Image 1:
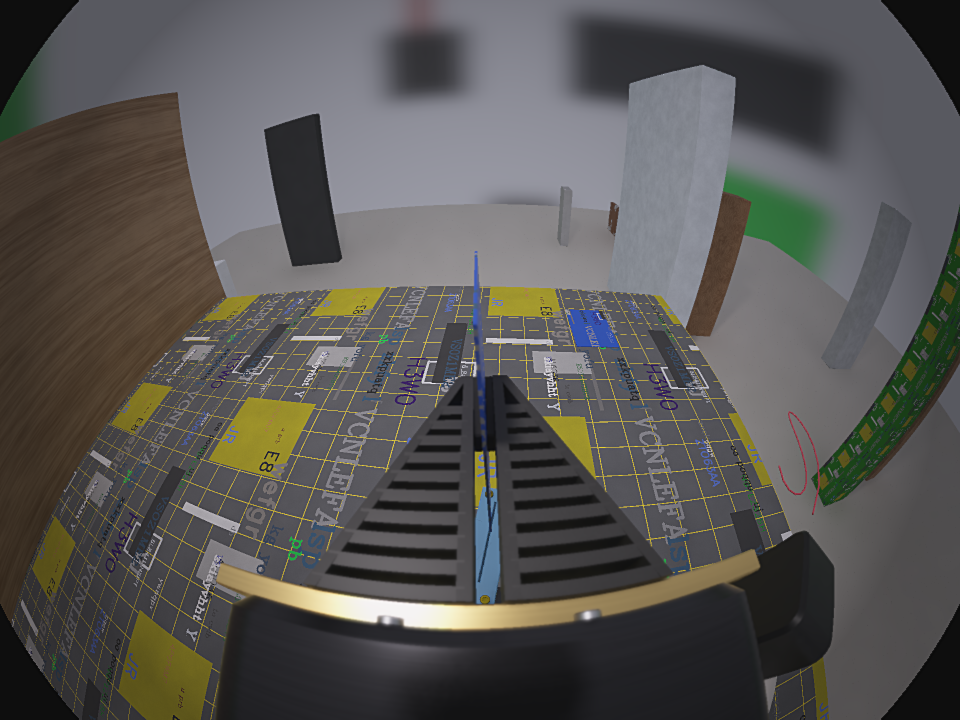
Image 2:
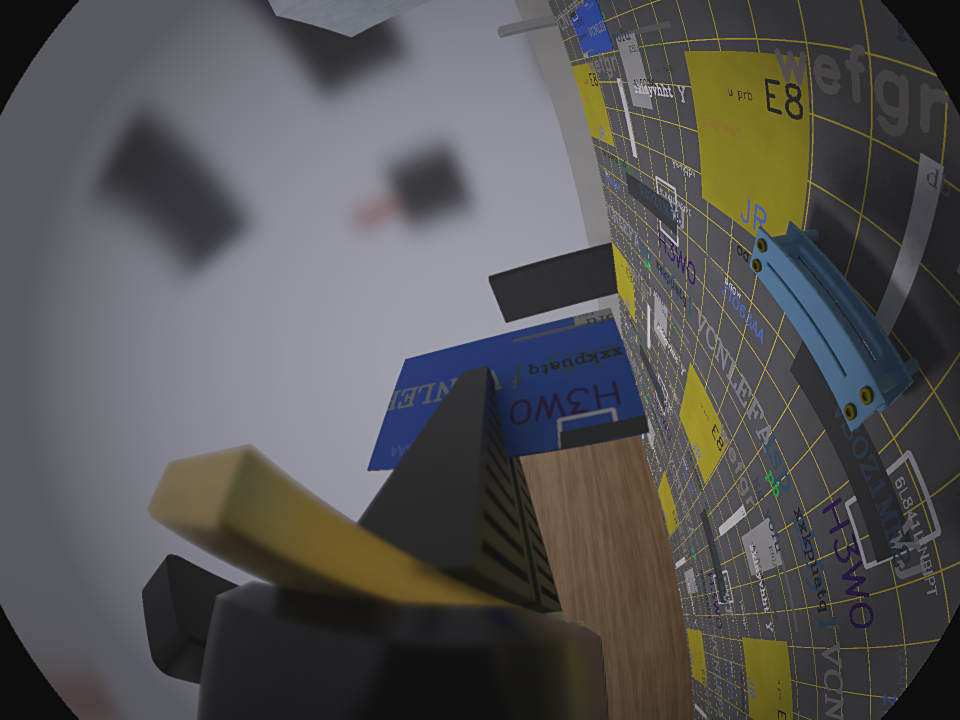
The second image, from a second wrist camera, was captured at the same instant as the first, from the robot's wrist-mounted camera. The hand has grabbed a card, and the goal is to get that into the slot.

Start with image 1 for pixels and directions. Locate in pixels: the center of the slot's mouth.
(487, 540)
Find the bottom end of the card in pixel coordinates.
(488, 475)
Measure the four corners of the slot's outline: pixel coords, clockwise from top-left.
(494, 502), (496, 503), (480, 580), (478, 580)
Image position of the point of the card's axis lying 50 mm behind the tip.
(482, 383)
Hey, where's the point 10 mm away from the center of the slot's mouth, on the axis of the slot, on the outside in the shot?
(487, 534)
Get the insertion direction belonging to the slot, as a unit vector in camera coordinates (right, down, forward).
[0.02, 0.78, 0.63]
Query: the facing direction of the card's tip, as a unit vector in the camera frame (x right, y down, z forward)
[0.06, 0.83, 0.56]
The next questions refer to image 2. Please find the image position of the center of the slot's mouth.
(805, 313)
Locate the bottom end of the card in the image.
(628, 358)
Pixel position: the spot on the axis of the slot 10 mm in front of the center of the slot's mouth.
(787, 318)
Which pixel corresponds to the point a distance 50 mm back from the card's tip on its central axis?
(475, 391)
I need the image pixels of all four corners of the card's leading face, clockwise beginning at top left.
(611, 309), (648, 426), (648, 428), (611, 311)
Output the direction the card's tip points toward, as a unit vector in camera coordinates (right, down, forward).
[0.92, -0.22, -0.32]
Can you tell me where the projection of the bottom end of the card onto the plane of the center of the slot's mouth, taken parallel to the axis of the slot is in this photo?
(802, 307)
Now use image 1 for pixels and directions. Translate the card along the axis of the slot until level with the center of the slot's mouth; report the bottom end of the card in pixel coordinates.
(488, 536)
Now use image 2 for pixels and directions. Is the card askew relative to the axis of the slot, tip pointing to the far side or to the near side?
near side
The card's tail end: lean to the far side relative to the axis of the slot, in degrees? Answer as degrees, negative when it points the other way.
5
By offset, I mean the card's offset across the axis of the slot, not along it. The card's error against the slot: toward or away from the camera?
Away
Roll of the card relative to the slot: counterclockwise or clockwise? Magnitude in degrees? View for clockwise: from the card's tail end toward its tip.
counterclockwise, 12°
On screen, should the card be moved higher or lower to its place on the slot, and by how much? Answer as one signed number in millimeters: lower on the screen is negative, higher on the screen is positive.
-2.1 mm
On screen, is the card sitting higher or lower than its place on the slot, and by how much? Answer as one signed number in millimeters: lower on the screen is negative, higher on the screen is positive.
+2.1 mm
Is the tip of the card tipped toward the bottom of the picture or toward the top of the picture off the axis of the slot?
down
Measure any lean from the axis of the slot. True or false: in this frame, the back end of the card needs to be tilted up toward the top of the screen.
False
